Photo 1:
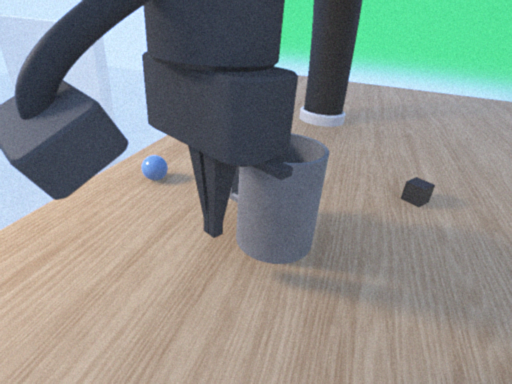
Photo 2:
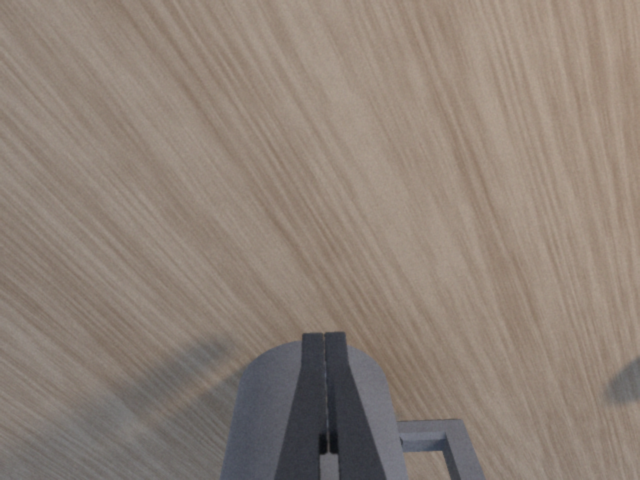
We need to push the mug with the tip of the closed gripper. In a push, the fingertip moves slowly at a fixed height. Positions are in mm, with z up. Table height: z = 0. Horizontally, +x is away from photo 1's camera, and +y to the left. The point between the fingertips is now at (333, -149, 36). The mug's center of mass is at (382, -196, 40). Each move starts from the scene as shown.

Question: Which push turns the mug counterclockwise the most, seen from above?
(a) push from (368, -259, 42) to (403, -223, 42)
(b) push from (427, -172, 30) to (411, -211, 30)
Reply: (a)

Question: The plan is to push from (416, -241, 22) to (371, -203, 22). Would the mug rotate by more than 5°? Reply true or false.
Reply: true

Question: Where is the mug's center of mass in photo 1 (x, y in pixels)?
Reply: (272, 198)
